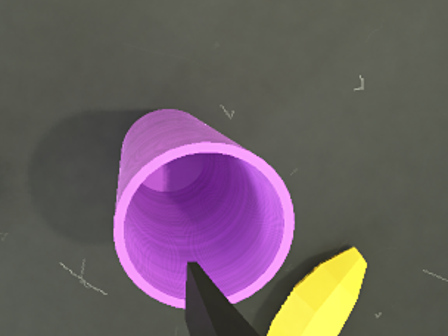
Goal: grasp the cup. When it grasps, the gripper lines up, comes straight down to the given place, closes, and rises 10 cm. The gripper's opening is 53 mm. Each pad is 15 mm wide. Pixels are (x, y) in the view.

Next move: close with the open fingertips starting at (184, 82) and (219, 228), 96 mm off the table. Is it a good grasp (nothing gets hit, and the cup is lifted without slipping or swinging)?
No
